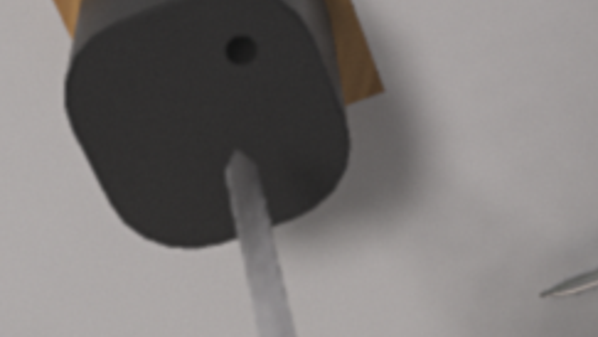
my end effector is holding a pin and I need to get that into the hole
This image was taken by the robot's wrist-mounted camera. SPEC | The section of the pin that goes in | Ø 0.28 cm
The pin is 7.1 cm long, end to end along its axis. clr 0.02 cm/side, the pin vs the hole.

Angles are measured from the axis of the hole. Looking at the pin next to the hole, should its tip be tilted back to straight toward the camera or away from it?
Its tip should be tilted back toward the camera.

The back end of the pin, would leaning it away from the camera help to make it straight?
Yes

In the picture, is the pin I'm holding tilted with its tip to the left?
Yes

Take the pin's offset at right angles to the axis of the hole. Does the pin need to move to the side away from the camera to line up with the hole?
No

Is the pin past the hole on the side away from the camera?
Yes

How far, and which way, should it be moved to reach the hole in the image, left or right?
0.6 mm right

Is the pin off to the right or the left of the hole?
It's off to the left.
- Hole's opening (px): (241, 50)
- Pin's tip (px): (237, 151)
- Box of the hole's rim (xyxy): [224, 35, 257, 65]
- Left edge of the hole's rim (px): (224, 51)
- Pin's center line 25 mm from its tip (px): (267, 292)
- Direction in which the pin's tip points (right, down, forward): [0.00, -0.55, 0.84]
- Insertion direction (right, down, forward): [0.08, -0.59, 0.81]
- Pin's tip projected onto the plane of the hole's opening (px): (236, 101)
